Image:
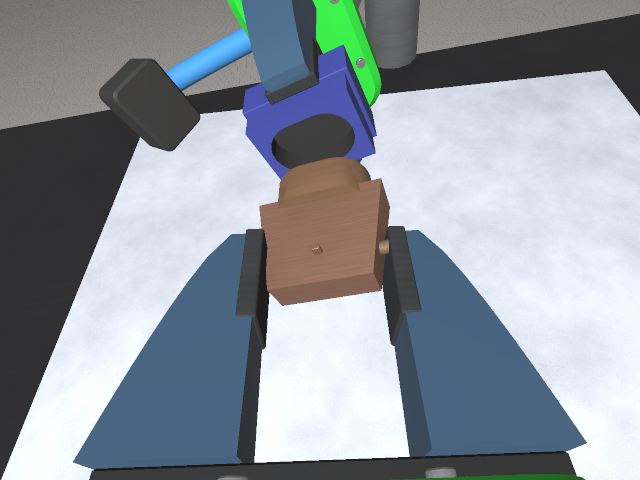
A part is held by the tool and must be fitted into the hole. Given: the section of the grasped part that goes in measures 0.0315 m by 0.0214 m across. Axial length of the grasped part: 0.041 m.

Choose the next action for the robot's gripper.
Tilt the part's back end 2.6 deg right, pivoting on its leading end. Roll it 6.0 deg counterclockwise, as seen from its back end. Shift the part 3.6 mm left and 3.6 mm away from the camera. Then guide it straight in.
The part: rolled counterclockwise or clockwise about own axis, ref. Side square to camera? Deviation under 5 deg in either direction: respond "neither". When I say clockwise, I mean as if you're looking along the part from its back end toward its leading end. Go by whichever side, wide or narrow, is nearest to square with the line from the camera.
counterclockwise
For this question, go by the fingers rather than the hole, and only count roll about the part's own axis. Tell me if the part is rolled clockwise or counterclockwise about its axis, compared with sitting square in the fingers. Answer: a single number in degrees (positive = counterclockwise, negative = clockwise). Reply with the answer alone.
+18.8
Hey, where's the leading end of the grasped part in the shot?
[324, 182]
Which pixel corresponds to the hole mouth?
[312, 144]
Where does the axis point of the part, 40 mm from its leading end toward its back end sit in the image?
[324, 286]
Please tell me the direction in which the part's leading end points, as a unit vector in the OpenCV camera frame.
[0.00, -0.81, 0.58]
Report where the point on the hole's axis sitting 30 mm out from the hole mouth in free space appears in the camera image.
[315, 201]
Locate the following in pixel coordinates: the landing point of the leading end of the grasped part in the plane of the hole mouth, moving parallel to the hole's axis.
[322, 136]
